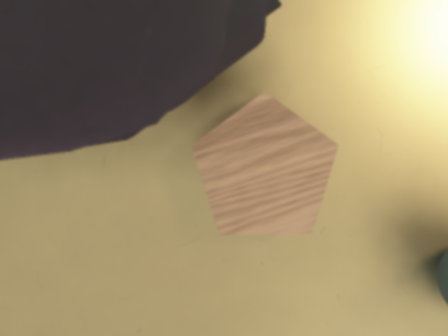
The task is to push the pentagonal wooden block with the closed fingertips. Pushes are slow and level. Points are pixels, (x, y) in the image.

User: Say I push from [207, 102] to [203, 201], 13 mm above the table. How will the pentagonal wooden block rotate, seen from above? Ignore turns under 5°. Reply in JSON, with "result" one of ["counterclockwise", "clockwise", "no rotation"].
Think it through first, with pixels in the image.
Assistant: In the image, it goes mostly down.
The center of mass is at [264, 166].
The push's line passes left of the center of mass.
Pushing down, left of the center of mass, turns it counterclockwise.
Answer: {"result": "counterclockwise"}
